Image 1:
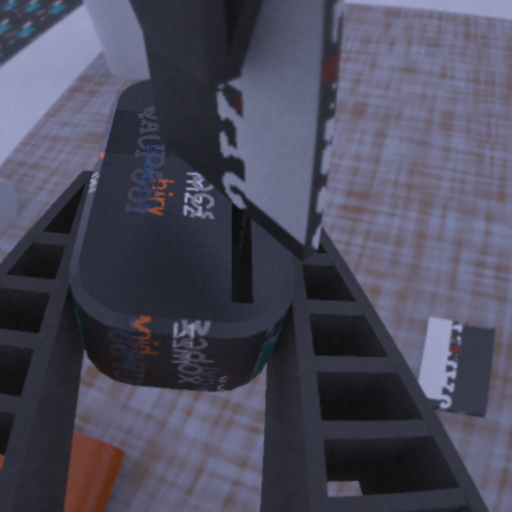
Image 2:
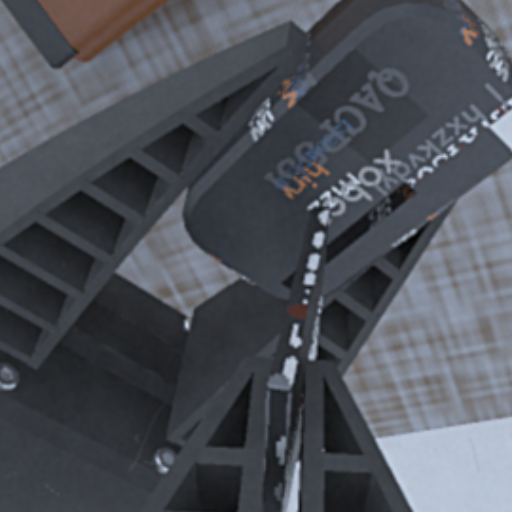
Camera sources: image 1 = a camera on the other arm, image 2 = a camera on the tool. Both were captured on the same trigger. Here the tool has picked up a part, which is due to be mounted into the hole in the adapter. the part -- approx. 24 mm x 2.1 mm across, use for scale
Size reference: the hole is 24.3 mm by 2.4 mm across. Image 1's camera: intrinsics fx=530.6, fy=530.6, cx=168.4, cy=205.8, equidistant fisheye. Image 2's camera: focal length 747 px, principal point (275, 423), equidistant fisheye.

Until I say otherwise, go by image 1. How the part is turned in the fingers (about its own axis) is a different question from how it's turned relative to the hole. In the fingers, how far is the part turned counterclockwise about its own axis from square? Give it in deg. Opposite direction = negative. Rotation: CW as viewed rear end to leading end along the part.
0

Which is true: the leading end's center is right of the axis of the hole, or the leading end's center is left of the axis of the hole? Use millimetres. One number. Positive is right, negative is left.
-1.8

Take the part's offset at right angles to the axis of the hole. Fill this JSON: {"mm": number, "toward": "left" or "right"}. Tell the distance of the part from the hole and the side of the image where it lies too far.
{"mm": 1.8, "toward": "left"}

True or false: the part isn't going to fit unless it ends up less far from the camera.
False

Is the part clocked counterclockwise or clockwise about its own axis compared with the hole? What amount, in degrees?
40 deg counterclockwise

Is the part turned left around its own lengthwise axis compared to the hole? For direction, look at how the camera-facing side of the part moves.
No
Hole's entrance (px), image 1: (241, 220)
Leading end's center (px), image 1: (231, 191)
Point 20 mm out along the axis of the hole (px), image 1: (265, 87)
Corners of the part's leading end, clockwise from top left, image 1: (160, 143), (174, 135), (317, 252), (301, 263)
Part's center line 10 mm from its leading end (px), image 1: (227, 117)
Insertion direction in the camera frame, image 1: [-0.03, 0.68, 0.73]
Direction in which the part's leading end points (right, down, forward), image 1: [0.12, 0.68, 0.72]
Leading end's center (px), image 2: (314, 286)
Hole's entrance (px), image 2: (345, 239)
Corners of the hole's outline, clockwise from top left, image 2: (280, 283), (405, 181), (417, 192), (292, 291)
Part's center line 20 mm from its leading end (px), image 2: (292, 391)
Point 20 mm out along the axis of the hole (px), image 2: (348, 343)
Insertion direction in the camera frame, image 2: [0.05, -0.78, 0.62]
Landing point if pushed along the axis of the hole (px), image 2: (315, 245)
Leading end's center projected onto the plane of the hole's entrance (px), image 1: (223, 241)

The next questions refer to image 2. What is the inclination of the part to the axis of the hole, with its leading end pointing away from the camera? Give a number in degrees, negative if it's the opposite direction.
6
